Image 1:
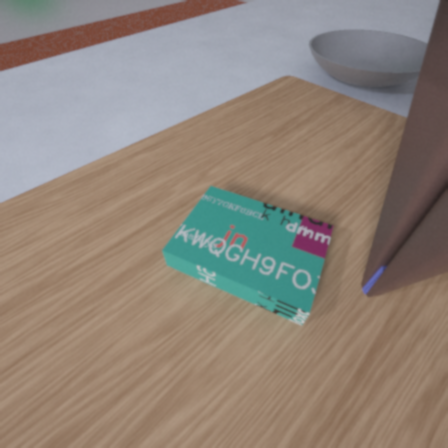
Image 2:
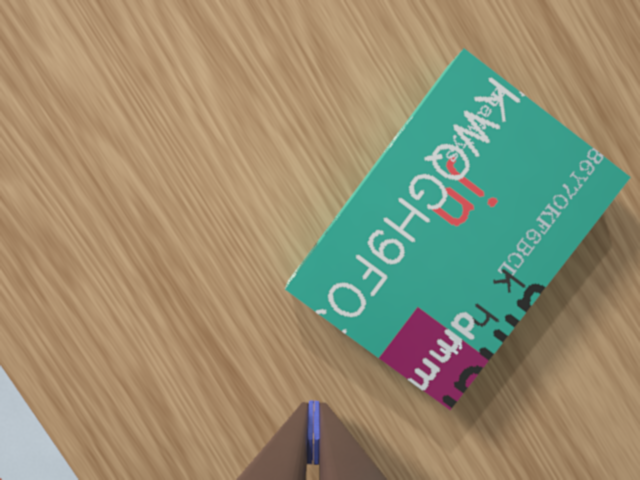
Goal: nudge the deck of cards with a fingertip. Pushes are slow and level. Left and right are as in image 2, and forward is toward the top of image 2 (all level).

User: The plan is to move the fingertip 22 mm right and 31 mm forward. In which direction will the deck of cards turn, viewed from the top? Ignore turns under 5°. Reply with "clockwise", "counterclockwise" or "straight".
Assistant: straight

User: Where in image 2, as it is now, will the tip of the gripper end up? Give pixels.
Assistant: (384, 315)

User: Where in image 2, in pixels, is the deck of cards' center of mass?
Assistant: (448, 232)
